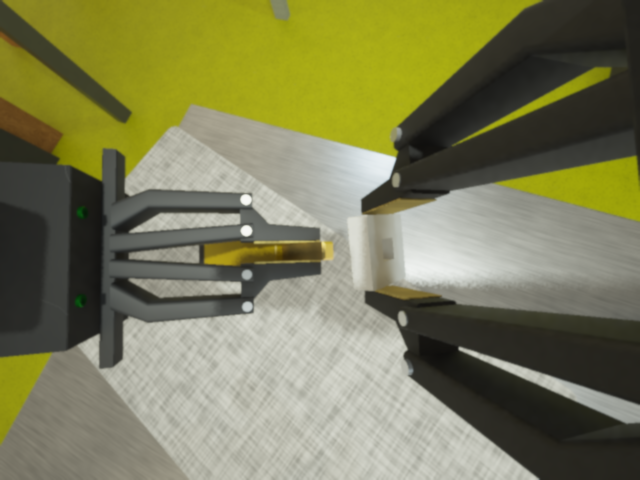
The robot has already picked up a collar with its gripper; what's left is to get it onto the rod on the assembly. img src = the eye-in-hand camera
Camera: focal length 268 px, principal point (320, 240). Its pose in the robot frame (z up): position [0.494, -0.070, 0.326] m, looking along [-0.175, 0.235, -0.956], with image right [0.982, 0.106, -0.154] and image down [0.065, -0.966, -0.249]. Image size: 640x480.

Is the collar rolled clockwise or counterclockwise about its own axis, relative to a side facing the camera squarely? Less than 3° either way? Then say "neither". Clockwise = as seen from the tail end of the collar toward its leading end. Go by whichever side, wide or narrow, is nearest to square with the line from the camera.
Counterclockwise
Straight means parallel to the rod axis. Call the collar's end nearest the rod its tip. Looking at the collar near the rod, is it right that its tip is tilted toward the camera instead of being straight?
No
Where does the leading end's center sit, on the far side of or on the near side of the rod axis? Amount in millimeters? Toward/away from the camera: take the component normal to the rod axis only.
2.5 mm to the far side
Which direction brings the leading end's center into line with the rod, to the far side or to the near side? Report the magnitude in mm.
2.5 mm to the near side
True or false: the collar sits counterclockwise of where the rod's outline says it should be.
True.
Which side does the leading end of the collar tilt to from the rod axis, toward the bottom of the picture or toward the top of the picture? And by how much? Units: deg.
0°
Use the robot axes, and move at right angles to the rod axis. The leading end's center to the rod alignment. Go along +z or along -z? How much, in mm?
2.3 mm +z
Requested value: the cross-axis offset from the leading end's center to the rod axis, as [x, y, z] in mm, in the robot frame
[-1.1, -0.4, 2.3]
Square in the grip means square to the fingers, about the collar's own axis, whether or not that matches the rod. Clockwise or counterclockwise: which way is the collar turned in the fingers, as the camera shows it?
counterclockwise
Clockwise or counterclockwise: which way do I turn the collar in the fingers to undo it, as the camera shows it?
clockwise
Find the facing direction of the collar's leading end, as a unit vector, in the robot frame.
[-0.84, 0.03, -0.54]
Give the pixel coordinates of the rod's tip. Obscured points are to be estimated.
(329, 250)
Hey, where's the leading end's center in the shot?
(369, 249)
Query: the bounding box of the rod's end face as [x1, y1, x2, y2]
[325, 243, 333, 257]
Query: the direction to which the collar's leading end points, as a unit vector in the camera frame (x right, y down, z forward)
[-0.74, 0.05, 0.67]
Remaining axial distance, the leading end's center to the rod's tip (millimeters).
21.0 mm
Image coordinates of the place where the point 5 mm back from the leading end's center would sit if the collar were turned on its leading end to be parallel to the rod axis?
(379, 249)
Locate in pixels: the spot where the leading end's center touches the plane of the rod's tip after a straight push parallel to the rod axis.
(332, 251)
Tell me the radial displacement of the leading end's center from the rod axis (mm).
2.6
